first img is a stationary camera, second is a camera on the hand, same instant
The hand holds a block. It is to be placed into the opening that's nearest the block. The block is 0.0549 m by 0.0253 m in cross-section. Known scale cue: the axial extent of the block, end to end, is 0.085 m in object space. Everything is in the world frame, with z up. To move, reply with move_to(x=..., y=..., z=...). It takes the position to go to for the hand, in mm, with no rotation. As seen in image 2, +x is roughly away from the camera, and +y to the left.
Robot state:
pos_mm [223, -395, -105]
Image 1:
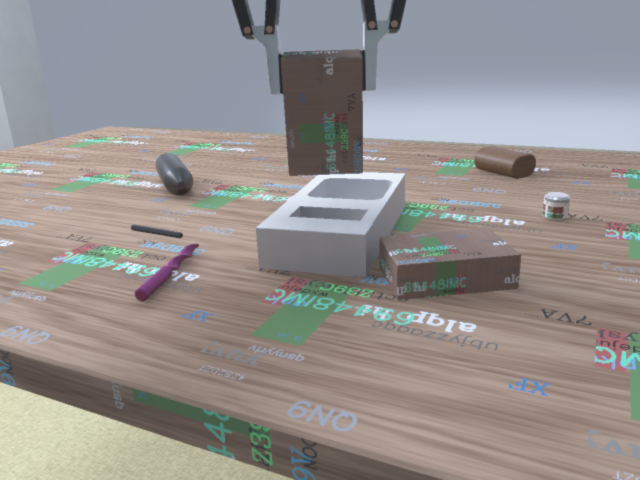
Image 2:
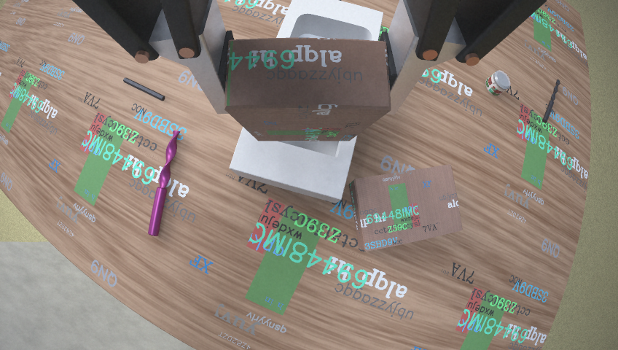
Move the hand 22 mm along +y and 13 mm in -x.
move_to(x=210, y=-373, z=-105)
